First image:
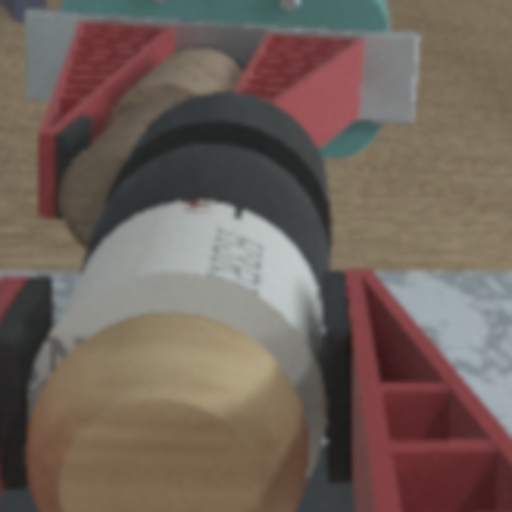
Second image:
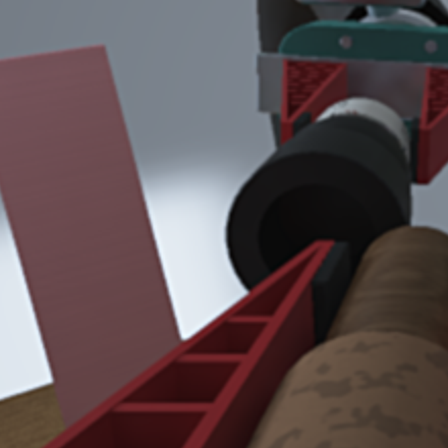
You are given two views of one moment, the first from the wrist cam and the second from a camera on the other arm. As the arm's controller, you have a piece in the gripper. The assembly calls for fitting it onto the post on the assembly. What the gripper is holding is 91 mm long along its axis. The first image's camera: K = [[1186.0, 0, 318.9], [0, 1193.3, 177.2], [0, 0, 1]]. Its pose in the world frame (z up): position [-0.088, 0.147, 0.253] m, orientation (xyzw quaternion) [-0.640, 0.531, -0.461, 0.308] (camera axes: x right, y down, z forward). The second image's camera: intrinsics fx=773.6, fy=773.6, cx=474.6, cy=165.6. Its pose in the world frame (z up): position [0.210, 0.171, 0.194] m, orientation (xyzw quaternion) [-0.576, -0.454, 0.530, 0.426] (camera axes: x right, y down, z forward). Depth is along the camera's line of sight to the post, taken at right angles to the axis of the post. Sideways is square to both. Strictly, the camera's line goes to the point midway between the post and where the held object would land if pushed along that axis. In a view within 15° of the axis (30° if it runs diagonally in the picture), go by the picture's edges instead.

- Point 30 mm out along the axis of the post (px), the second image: [431, 224]
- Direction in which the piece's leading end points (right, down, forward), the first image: [-0.02, -0.25, 0.97]
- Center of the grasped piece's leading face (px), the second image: [317, 240]
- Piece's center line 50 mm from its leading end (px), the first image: [201, 308]
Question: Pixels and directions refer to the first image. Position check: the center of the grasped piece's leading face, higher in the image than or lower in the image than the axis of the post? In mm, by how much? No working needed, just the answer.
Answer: Higher, 4 mm
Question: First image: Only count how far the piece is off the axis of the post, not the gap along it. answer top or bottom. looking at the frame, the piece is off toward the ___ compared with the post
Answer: top
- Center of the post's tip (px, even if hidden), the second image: [419, 279]
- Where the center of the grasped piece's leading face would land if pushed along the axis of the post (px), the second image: [309, 251]
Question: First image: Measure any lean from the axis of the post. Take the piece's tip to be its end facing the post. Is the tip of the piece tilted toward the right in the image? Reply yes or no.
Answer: no
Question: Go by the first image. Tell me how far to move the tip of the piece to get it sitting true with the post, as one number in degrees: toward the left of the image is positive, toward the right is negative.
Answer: -4°
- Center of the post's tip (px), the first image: [117, 205]
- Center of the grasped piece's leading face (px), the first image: [226, 192]
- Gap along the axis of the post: 6 mm
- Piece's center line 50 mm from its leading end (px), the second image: [349, 172]
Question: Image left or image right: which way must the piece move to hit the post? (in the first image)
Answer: Image left
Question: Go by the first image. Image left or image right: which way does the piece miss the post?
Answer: Image right
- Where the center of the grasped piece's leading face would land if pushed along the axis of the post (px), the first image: [230, 183]
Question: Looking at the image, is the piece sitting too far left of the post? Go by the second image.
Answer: Yes
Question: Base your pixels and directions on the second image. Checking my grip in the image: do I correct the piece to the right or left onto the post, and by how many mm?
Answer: Right, 18 mm
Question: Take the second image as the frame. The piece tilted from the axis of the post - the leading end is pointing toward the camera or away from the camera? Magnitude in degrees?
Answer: Toward, 1 deg
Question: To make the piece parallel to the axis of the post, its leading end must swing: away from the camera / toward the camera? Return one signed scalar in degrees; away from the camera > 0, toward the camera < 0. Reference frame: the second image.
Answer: 1
